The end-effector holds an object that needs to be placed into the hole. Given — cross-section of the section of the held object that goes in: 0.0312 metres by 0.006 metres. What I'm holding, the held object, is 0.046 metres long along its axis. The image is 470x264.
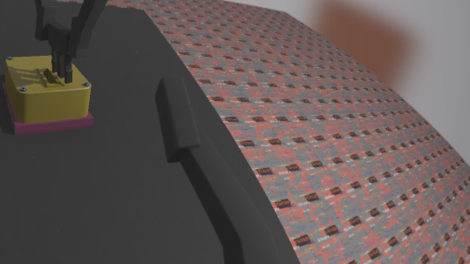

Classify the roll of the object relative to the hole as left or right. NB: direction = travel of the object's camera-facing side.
Right

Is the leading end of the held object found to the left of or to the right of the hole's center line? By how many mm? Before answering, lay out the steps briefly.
Leading end at (61, 76), hole at (48, 75)
Gap along the axis ≈ 1.2 mm
Pushed straight in, it lands at (61, 78)
Its miss has a component of 13.0 px right
Scale that way ≈ 1.12 px/mm
Offset = 13.0 / 1.12 = 11.6 mm
Final answer: Right, 11.6 mm

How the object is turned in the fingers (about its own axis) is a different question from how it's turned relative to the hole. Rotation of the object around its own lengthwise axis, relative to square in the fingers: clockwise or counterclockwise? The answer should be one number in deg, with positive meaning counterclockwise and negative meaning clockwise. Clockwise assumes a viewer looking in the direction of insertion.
-12

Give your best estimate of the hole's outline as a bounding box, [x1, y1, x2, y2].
[40, 68, 57, 83]

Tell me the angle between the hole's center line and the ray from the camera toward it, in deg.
66°

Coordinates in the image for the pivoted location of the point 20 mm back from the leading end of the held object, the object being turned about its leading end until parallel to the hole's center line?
(63, 55)

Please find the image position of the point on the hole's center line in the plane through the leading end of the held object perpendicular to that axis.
(49, 74)

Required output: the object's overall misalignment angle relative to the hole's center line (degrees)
6°
